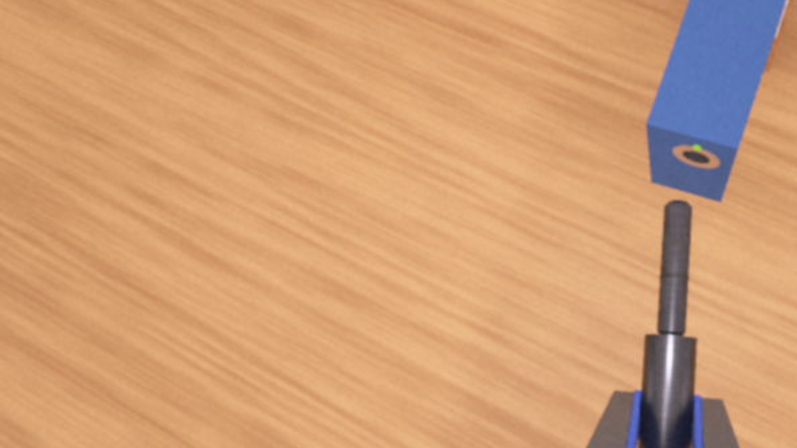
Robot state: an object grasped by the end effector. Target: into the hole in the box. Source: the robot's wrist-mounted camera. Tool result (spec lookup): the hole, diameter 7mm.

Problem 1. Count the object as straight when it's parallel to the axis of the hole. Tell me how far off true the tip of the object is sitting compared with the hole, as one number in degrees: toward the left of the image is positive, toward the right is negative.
15°

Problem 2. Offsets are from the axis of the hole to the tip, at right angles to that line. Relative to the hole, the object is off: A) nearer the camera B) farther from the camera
A

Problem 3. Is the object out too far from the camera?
No

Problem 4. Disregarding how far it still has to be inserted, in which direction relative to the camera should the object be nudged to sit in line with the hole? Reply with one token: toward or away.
away
